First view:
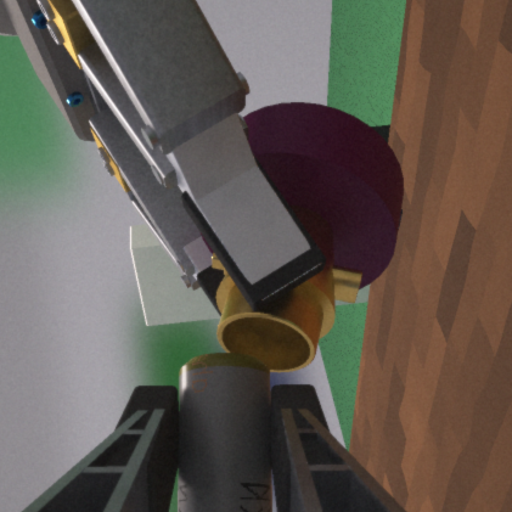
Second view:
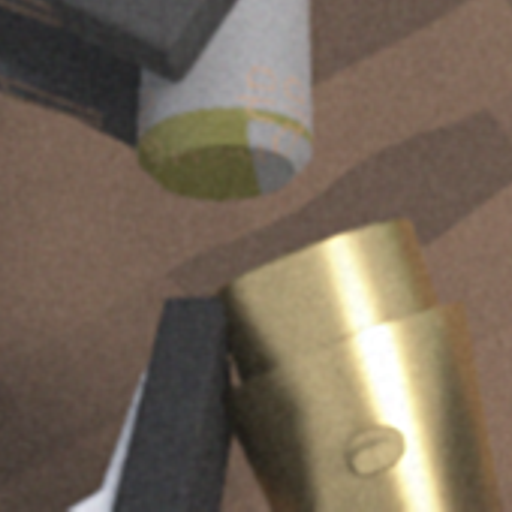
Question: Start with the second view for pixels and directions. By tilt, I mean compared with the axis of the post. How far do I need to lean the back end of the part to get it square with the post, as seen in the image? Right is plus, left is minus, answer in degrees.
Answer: -17°

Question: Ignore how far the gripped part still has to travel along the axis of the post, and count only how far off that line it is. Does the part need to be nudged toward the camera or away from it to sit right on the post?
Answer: Toward it

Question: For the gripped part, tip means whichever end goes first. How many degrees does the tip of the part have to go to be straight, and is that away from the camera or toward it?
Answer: 13°, away from the camera

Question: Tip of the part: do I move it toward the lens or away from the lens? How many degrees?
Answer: Away from the lens, 13°

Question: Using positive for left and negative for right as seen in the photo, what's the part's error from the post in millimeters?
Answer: -9.9 mm

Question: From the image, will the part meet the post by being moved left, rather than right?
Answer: Yes

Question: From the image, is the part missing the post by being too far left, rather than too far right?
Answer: No
